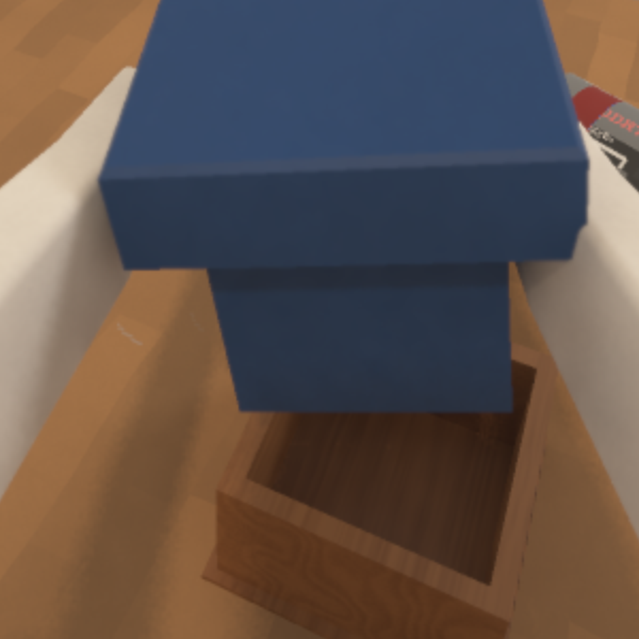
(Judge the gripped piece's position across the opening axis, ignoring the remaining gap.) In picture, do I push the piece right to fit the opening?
Yes
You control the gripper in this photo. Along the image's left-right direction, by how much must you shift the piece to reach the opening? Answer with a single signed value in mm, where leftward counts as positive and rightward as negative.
-7.0 mm
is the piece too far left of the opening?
yes
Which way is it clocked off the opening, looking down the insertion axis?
Counterclockwise
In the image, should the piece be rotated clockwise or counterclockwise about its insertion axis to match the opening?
clockwise
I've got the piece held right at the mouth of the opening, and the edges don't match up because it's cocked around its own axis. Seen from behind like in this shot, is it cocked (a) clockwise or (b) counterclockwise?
b
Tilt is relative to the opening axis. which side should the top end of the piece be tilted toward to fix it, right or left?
right
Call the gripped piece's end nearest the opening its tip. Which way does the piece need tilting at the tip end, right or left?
Left
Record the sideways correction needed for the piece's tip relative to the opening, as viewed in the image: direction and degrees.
Left, 10°
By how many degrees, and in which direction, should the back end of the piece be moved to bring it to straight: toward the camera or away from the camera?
2°, toward the camera
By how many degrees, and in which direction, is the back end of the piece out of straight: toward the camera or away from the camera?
2°, away from the camera
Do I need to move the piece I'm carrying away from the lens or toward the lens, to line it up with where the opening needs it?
I need to move it toward the lens.
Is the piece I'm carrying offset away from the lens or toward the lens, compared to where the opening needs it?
It's offset away from the lens.
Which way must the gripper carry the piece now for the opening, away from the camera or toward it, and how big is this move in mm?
Toward the camera, 3.5 mm.
